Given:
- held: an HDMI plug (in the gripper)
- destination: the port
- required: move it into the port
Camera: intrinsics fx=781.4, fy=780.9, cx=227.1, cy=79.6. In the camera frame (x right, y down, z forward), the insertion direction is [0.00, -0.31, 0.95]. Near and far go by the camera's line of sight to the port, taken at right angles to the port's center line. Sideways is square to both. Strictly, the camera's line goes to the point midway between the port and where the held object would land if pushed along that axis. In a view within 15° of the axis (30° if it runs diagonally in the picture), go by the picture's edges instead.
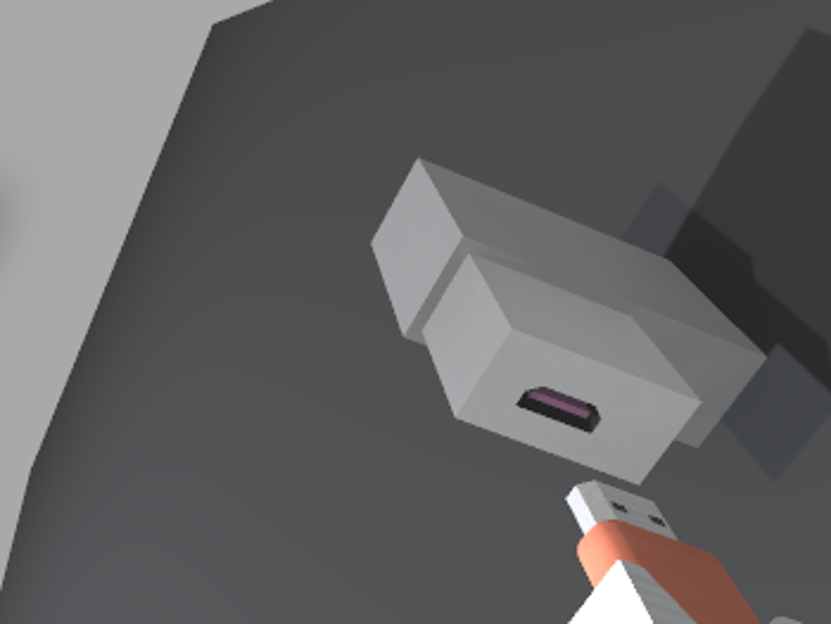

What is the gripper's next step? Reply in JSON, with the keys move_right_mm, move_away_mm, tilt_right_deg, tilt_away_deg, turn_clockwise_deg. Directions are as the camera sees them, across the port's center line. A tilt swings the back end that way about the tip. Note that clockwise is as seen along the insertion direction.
{"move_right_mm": 0.0, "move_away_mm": -0.2, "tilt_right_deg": 0, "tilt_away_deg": 0, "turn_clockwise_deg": 0}

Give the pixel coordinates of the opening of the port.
(561, 408)

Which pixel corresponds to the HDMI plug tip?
(615, 500)

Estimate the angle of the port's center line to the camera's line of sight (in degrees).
45°

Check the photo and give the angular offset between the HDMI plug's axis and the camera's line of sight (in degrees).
51°

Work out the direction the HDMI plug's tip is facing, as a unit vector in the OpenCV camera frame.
[0.00, -0.31, 0.95]

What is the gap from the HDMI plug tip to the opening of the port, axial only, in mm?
18.8 mm

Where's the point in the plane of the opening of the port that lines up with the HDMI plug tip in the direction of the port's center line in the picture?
(562, 409)

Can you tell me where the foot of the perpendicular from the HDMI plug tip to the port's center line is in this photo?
(614, 499)
